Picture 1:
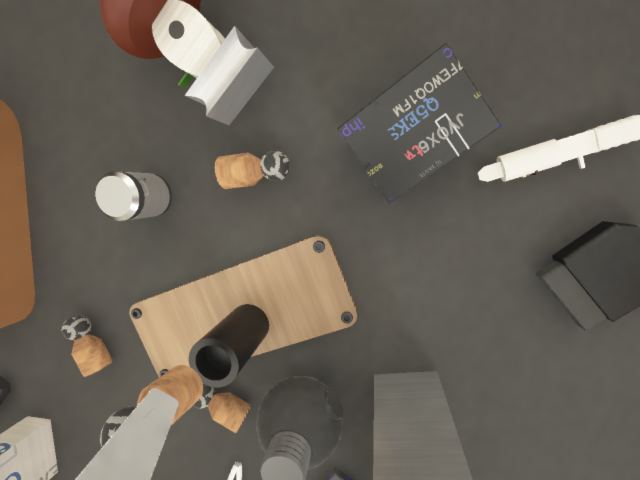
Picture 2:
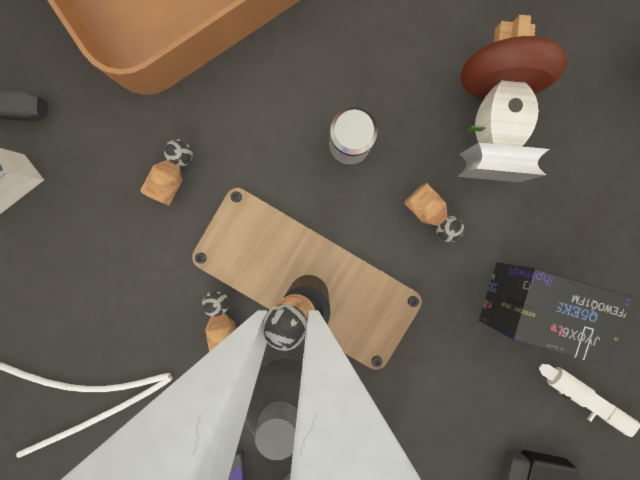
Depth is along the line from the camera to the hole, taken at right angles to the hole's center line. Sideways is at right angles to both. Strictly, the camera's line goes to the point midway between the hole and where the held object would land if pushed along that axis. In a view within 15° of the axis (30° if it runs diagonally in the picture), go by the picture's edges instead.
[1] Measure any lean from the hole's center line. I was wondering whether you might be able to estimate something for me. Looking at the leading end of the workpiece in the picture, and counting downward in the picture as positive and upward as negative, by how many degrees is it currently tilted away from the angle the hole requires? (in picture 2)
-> +6°
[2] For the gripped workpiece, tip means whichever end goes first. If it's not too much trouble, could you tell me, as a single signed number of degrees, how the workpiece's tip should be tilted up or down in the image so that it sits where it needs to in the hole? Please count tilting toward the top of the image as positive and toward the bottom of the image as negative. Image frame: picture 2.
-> +6°
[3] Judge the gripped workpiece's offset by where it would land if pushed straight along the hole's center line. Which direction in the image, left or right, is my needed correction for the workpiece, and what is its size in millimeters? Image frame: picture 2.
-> Right, 2.8 mm
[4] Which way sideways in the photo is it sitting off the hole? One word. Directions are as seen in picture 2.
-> left
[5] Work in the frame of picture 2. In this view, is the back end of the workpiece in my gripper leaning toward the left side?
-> Yes
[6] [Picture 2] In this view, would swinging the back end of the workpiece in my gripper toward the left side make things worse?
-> Yes
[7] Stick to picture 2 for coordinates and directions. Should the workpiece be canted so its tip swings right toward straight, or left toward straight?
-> Left
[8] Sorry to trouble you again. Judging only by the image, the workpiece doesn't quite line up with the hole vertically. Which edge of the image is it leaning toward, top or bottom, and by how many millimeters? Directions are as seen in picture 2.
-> Top, 2.6 mm
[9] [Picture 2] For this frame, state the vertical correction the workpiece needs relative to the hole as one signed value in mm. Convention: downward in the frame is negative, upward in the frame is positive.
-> -2.6 mm
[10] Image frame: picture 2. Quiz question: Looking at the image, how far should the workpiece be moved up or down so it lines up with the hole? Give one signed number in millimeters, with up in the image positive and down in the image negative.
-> -2.6 mm
